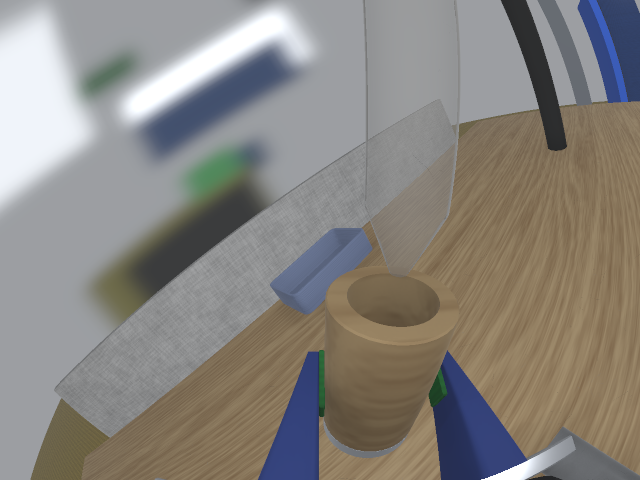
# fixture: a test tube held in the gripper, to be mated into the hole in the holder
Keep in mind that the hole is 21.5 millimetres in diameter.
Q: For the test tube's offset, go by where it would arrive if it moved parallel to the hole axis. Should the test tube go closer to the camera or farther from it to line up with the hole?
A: Closer
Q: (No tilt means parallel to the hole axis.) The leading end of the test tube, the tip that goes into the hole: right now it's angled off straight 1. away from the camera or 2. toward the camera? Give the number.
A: 1
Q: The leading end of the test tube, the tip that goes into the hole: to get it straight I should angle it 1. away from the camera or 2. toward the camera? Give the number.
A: 2
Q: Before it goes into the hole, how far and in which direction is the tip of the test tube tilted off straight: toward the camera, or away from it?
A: 5° away from the camera
